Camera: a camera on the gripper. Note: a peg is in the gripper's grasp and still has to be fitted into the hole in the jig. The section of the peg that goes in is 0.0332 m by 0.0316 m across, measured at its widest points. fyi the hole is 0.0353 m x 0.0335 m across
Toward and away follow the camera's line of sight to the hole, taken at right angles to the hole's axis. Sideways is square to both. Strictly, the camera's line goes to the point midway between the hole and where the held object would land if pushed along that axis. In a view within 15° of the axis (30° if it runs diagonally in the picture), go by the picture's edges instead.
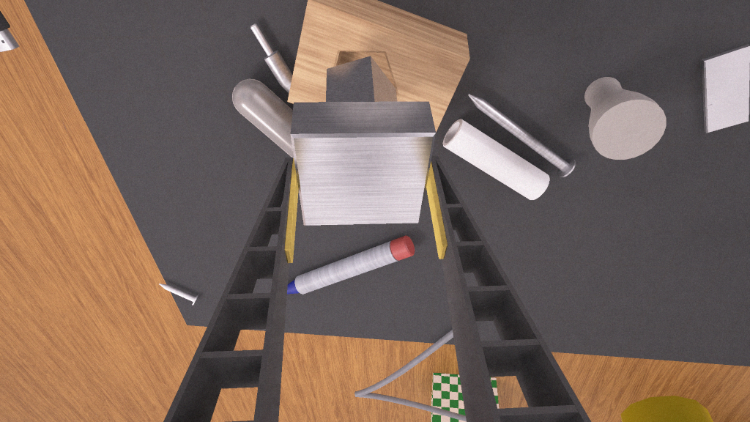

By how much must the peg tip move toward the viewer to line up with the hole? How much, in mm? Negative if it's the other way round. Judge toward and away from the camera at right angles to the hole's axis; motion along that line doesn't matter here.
-4.0

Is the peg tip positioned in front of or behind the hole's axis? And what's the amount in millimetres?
in front, 4.0 mm

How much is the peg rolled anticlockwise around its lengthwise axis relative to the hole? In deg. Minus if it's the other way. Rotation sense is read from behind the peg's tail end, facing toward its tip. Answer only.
15

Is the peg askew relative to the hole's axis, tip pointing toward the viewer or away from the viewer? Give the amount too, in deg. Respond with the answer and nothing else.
toward, 7 deg

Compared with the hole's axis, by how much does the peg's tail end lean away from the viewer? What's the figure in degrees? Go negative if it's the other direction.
7

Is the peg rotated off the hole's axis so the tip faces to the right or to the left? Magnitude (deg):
left, 14 deg

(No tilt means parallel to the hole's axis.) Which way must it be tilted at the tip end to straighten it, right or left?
right

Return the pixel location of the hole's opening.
[362, 82]

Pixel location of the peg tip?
[358, 88]

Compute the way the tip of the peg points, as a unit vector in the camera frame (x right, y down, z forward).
[-0.05, -0.77, 0.64]

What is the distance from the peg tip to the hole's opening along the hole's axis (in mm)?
16.7 mm

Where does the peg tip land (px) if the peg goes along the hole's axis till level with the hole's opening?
[363, 74]

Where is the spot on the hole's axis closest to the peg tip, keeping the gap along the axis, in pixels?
[357, 96]

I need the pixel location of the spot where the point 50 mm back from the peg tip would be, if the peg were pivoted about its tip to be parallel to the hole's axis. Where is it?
[338, 140]
